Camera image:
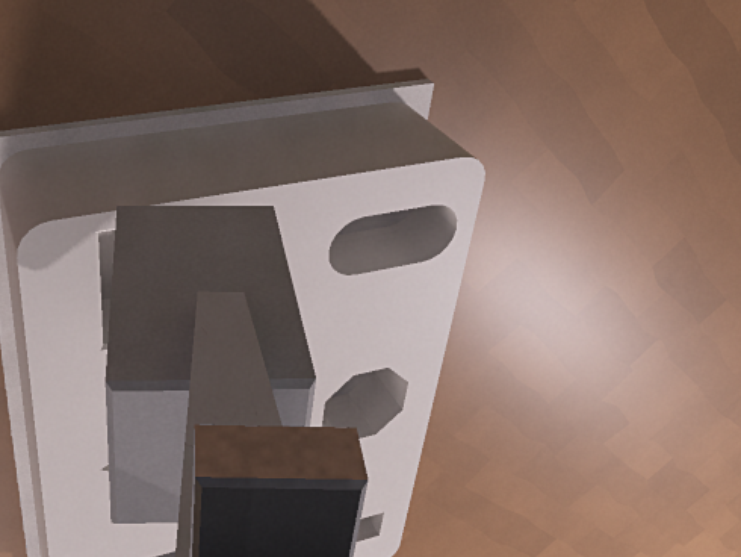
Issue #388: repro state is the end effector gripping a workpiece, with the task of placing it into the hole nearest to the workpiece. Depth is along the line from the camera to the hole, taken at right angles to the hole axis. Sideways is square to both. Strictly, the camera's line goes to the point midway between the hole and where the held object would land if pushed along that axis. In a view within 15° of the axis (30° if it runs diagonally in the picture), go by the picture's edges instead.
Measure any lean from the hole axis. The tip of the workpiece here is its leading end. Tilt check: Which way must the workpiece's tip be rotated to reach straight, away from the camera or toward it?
The tip must be rotated 7° toward the camera.

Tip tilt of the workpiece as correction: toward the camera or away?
As correction, the tip should be tilted 7° toward the camera.

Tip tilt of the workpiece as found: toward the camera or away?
As found, the tip is tilted 7° away from the camera.

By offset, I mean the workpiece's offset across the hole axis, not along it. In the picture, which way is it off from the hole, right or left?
right

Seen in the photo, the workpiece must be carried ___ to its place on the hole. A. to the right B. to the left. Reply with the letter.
B

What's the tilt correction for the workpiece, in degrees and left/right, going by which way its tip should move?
14° left

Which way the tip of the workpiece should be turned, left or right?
It should be turned to the left.

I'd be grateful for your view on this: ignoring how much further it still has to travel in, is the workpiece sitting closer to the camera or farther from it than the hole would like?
closer

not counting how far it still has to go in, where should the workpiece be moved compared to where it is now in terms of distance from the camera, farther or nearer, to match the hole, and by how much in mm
farther, 12.3 mm
